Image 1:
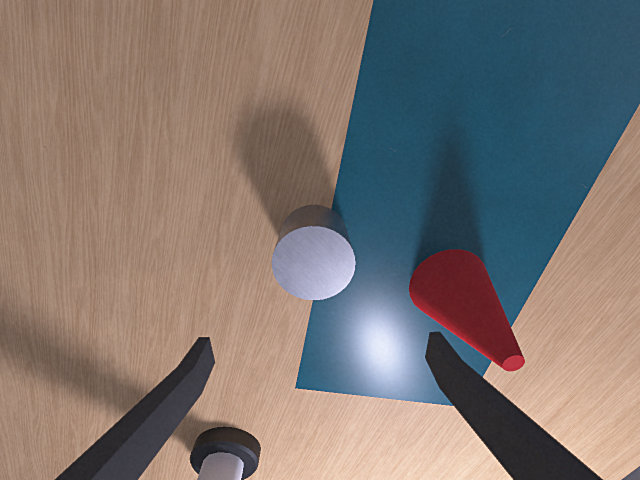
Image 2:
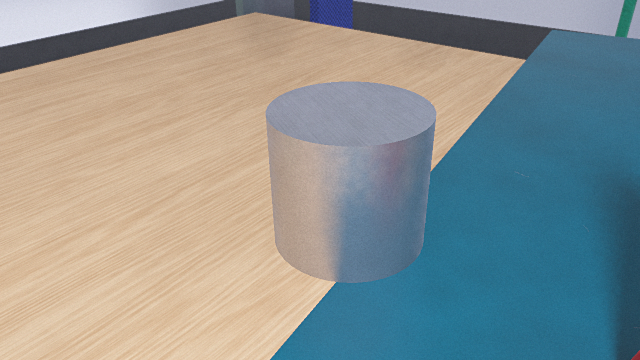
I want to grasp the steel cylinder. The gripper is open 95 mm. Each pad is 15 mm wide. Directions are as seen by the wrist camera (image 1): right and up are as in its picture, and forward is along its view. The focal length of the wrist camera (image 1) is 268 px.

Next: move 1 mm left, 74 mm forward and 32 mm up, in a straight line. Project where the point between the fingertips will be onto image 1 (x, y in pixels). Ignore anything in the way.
(318, 262)

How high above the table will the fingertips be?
59 mm

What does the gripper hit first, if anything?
Nothing

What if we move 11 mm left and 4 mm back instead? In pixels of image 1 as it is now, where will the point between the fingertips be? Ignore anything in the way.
(293, 351)

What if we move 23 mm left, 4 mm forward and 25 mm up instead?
(270, 290)
